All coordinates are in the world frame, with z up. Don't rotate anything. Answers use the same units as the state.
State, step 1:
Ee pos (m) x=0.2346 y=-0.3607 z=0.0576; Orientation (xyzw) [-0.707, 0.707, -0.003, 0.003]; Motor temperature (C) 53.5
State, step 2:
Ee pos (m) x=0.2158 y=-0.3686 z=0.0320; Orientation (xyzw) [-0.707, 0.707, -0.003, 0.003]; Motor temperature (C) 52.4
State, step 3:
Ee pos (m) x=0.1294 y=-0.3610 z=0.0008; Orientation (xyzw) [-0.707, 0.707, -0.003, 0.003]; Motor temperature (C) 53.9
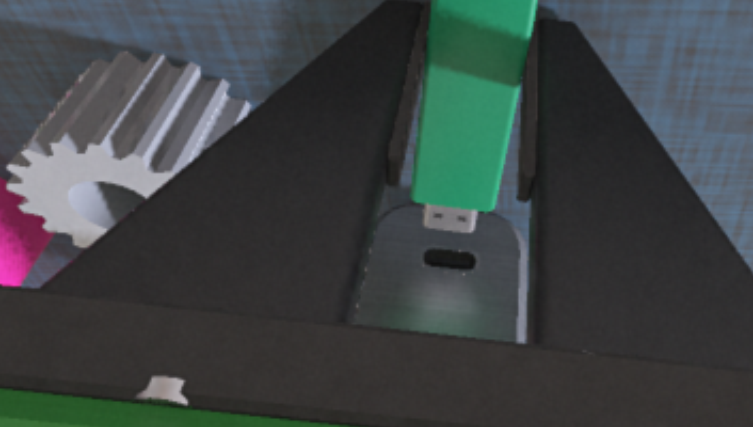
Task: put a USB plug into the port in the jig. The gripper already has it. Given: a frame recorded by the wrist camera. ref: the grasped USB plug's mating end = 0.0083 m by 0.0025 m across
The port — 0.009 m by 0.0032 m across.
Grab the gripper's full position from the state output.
x=0.1294 y=-0.3610 z=0.0008
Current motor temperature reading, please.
53.9 C
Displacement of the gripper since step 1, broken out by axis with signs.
x=-0.1052 y=-0.0003 z=-0.0568
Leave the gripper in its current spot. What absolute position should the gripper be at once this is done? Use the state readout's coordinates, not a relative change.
x=0.1294 y=-0.3610 z=0.0008
